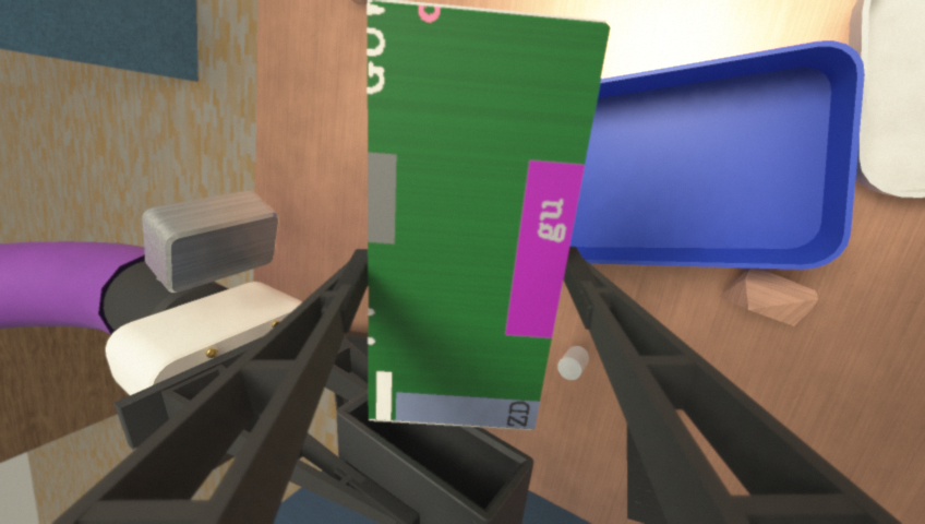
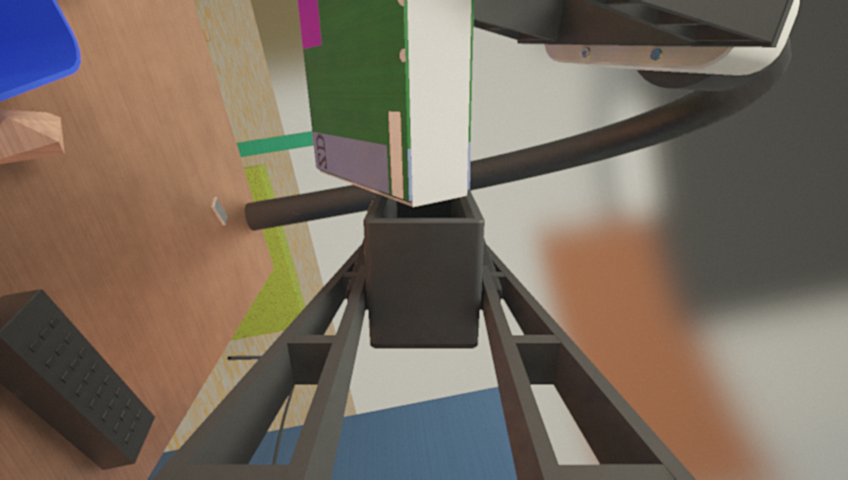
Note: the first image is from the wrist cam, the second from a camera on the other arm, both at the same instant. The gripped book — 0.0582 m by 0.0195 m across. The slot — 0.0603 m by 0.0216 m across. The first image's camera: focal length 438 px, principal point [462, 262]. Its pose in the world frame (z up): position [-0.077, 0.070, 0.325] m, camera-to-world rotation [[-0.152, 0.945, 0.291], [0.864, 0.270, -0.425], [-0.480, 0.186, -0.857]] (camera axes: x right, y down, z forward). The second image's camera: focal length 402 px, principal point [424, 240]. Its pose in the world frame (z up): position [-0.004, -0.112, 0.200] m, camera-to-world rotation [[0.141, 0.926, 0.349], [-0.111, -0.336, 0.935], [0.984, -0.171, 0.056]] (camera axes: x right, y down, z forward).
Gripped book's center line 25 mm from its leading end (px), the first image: [457, 351]
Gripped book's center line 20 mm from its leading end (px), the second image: [379, 114]
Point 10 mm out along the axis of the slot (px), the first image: [432, 411]
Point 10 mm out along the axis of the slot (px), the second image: [424, 156]
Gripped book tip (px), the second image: [382, 181]
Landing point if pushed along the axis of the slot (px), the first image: [451, 413]
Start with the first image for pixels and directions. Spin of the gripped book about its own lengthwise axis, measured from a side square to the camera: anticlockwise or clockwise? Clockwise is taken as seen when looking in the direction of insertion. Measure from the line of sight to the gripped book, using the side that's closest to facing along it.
Anticlockwise
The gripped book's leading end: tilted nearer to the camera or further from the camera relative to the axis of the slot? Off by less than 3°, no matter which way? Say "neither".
neither
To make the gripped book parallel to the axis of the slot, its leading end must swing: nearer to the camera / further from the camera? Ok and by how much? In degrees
1° further
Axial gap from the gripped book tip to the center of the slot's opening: 2 mm
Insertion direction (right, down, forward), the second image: [0.00, 0.94, 0.34]
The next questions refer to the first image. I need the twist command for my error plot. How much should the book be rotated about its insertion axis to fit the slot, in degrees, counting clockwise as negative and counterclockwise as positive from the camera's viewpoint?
-36°
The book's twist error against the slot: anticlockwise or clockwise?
The twist error is anticlockwise.
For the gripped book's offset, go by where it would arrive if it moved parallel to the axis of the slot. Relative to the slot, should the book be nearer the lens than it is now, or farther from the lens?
Nearer
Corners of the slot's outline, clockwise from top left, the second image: [395, 171], [452, 171], [468, 216], [379, 216]
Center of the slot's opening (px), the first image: [430, 433]
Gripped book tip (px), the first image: [452, 408]
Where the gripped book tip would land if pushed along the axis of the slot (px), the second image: [382, 189]
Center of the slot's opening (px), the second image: [424, 189]
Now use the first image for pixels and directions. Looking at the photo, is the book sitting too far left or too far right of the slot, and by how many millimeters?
Too far right, 7 mm
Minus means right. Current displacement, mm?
-7 mm
